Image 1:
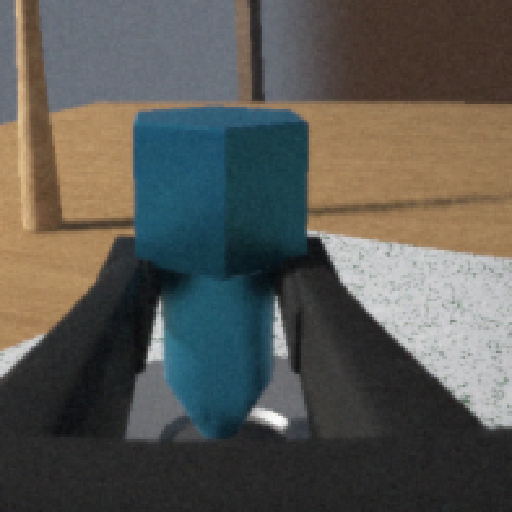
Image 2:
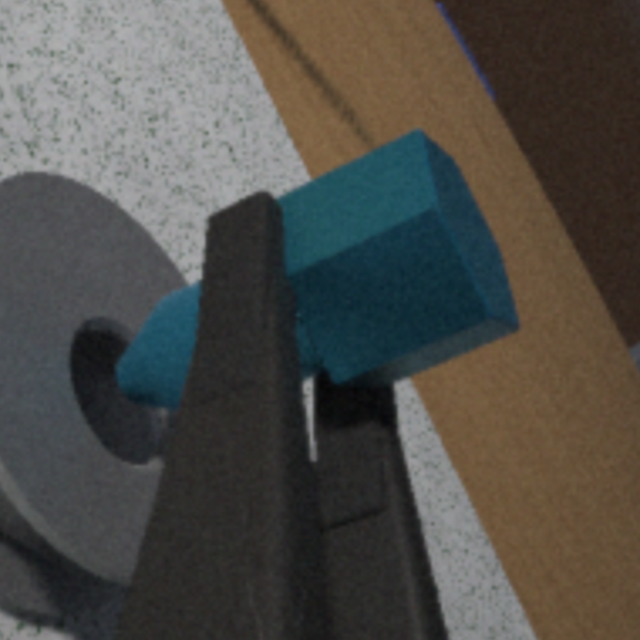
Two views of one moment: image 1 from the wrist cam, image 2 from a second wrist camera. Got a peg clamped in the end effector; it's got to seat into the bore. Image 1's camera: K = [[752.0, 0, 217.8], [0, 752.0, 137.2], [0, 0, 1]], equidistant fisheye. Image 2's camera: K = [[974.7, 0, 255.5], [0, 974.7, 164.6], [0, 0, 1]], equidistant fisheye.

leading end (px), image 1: (218, 429)
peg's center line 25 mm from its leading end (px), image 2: (255, 328)
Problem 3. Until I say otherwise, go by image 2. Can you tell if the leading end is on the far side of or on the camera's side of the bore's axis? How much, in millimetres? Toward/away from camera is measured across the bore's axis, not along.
1.1 mm to the camera's side
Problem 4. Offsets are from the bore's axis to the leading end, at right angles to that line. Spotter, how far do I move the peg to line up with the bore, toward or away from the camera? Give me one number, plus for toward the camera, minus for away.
-1.1 mm
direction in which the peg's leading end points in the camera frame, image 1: [0.00, 0.99, 0.15]
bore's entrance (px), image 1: (227, 439)
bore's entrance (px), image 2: (126, 392)
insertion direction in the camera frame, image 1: [0.04, 0.99, 0.15]
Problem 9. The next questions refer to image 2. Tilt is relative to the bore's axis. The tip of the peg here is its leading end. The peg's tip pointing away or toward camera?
toward
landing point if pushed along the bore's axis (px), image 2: (119, 387)
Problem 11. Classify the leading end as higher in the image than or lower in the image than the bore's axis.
higher
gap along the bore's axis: 2.5 mm
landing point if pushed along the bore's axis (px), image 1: (218, 439)
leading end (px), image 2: (130, 381)
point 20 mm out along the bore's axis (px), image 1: (223, 350)
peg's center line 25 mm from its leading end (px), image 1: (218, 315)
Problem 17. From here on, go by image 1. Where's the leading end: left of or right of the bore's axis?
left
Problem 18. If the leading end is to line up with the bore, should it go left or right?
right
